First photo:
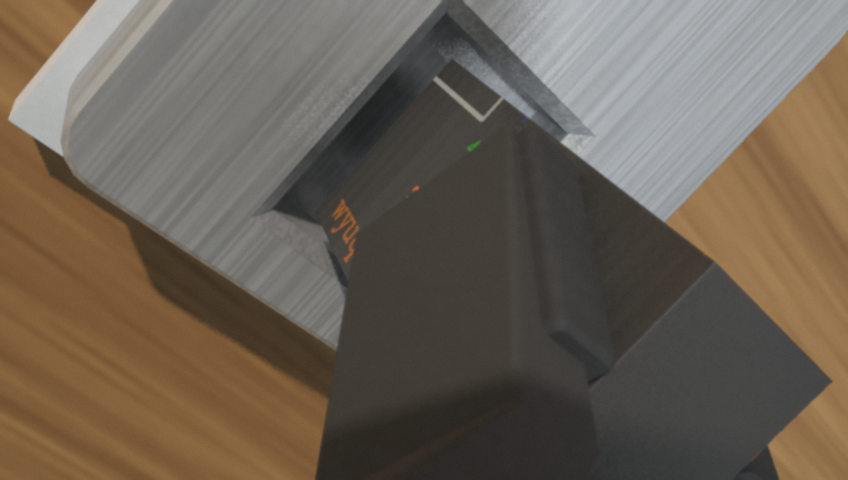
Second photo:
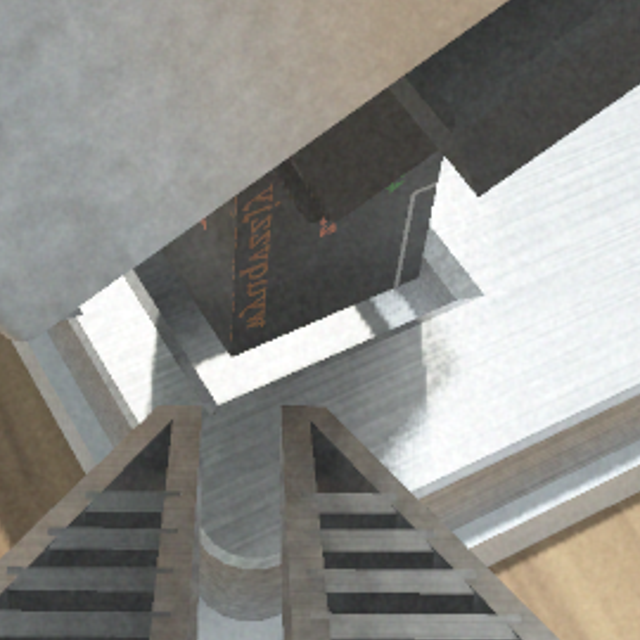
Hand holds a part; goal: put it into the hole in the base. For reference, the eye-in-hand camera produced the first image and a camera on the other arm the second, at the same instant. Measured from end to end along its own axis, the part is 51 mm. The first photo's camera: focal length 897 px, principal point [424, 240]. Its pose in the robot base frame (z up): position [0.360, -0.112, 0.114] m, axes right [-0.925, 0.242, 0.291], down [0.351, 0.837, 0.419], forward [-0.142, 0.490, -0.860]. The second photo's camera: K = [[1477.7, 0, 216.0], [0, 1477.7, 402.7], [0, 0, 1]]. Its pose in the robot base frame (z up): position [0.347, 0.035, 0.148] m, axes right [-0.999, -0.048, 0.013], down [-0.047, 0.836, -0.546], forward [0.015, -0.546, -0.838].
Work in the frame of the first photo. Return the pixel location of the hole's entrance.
[430, 176]
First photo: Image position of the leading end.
[430, 176]
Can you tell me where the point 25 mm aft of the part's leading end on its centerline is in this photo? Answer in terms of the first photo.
[509, 272]
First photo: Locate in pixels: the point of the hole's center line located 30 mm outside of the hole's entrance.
[530, 297]
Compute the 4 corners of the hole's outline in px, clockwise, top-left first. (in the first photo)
[451, 15], [575, 139], [411, 315], [274, 215]
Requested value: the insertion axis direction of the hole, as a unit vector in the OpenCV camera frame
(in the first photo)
[-0.29, -0.42, 0.86]
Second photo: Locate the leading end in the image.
[289, 265]
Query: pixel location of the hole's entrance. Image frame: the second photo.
[289, 266]
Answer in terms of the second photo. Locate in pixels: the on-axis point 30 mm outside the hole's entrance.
[307, 64]
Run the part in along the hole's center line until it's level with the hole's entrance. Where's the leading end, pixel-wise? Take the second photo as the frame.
[289, 266]
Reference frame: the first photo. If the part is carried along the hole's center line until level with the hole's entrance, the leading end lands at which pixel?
[429, 176]
